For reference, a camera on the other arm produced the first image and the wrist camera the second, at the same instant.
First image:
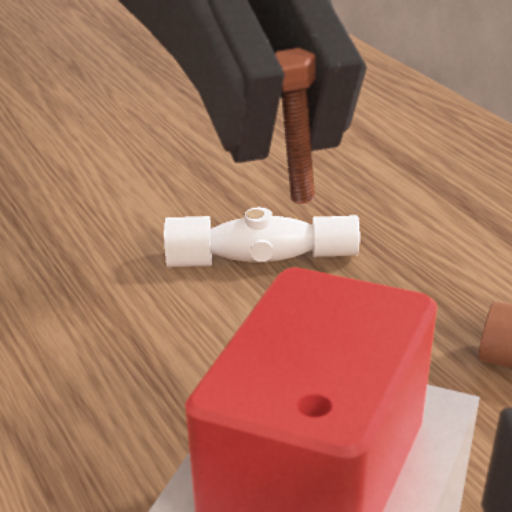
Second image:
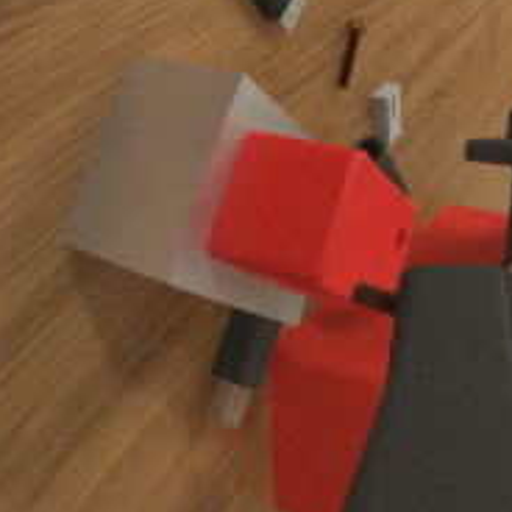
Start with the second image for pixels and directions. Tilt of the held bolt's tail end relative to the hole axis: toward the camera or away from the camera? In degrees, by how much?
3 deg away
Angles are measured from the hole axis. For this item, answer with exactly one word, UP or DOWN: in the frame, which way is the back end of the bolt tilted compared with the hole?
DOWN
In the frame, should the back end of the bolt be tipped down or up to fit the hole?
up
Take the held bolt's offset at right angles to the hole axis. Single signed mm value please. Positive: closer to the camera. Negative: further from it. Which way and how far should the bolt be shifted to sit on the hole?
-49.2
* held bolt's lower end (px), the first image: [302, 198]
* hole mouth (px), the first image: [314, 405]
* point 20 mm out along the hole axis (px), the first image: [317, 308]
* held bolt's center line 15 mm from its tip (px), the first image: [296, 129]
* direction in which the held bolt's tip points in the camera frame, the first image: [0.14, 0.72, 0.68]
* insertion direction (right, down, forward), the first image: [0.06, 0.75, 0.66]
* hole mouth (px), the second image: [400, 239]
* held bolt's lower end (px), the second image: [356, 290]
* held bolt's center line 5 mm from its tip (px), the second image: [379, 299]
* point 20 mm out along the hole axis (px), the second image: [470, 255]
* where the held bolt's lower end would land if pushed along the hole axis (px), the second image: [306, 276]
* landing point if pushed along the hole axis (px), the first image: [302, 246]
